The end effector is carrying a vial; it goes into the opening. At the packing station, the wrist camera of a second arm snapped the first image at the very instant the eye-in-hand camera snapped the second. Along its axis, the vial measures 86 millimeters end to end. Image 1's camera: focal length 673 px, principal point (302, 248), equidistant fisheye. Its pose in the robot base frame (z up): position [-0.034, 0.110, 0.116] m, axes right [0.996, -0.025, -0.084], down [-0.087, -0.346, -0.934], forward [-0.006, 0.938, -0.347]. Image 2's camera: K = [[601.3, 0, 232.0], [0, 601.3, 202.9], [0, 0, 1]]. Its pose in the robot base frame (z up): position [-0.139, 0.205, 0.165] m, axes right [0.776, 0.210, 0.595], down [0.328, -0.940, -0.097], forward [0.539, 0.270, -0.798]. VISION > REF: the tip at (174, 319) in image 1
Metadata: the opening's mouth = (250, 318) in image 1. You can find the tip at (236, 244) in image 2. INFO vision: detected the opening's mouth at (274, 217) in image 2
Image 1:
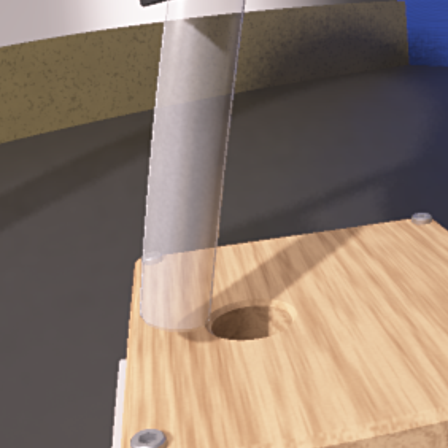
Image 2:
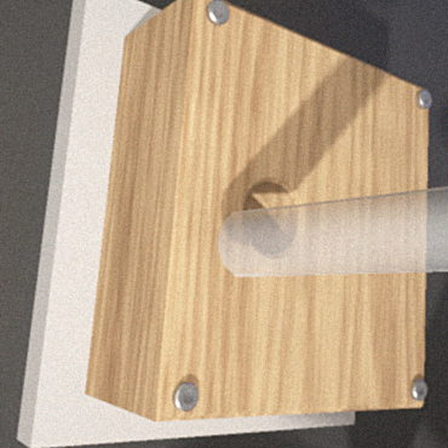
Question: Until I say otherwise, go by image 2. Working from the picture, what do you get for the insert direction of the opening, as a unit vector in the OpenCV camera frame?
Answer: [-0.60, 0.10, 0.80]

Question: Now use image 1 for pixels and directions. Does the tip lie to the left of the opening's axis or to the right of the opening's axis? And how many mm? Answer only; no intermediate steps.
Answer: 16.2 mm left

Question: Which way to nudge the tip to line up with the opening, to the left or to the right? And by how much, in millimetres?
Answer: 16.2 mm right

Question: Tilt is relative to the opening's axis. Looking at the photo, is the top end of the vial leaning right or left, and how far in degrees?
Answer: Right, 13°

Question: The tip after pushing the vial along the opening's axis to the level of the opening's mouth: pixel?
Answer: (179, 348)

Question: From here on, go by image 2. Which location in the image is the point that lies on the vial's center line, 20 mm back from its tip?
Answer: (312, 238)

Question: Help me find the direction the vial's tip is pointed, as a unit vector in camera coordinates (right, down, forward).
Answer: [-0.76, 0.10, 0.64]

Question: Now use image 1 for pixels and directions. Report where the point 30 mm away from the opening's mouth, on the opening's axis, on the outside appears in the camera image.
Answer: (234, 188)

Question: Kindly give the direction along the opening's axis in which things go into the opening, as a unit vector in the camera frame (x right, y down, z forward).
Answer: [0.08, 0.93, 0.35]

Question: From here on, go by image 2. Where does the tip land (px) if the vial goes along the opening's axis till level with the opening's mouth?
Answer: (219, 245)

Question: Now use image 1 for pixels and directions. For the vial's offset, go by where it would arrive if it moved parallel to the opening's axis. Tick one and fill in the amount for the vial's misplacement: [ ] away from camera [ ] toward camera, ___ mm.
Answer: Toward camera, 9.3 mm

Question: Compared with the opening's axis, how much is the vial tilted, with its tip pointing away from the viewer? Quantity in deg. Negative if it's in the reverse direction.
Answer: -3

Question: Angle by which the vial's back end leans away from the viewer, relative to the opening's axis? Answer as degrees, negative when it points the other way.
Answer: 3

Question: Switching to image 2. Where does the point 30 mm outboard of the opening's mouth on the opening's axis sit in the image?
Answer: (367, 206)

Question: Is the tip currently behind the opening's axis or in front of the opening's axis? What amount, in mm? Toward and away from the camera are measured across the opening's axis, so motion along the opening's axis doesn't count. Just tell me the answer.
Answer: 17.8 mm in front

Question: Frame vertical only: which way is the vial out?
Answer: Toward the bottom
